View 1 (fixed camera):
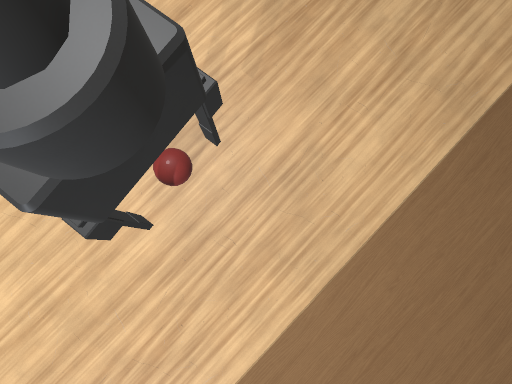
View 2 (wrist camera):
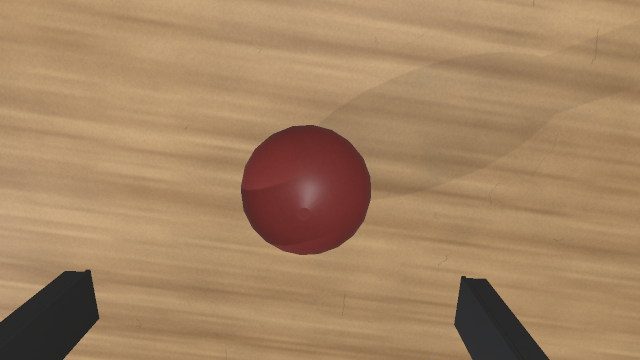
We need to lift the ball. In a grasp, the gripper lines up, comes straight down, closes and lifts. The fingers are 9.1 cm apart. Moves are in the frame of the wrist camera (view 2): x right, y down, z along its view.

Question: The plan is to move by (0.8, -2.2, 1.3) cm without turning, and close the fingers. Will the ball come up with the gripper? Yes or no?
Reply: Yes
